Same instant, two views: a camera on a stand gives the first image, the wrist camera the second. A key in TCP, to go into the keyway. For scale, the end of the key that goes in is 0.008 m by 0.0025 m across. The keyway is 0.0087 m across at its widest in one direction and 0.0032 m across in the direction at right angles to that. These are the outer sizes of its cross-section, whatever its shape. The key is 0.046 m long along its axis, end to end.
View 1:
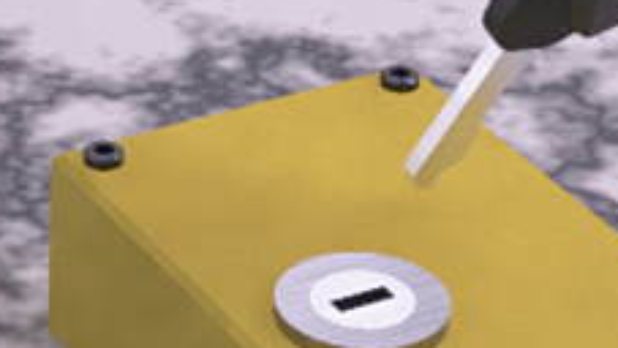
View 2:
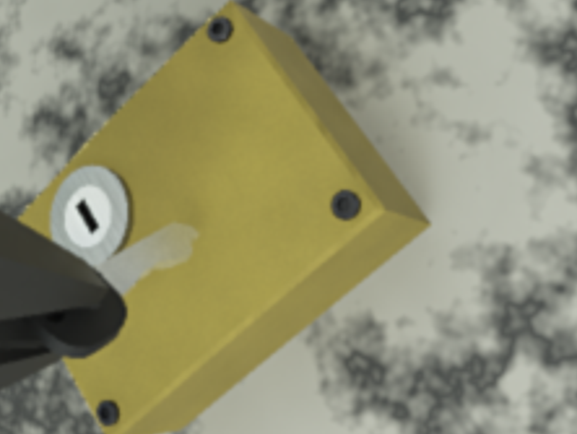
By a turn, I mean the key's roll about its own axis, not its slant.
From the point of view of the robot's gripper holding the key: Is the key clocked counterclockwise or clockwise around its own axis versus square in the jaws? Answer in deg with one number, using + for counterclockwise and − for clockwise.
-2
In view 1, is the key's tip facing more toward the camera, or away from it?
away
